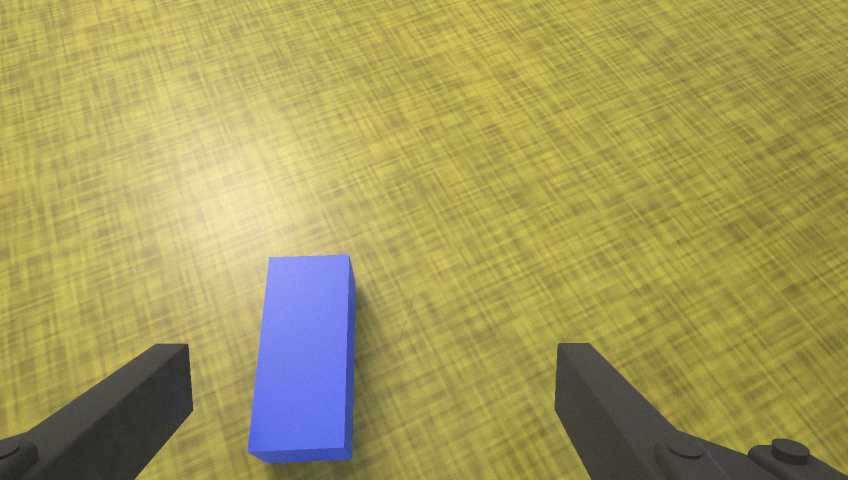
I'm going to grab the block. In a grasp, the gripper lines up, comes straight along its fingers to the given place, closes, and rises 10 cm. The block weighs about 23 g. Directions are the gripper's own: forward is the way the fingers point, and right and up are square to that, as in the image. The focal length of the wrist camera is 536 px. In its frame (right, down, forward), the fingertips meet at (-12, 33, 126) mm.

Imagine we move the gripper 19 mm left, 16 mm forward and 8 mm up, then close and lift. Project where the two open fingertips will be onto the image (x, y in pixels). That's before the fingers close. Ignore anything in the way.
(139, 322) and (469, 322)

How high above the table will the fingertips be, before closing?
29 mm

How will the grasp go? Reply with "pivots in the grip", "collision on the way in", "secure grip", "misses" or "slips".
misses
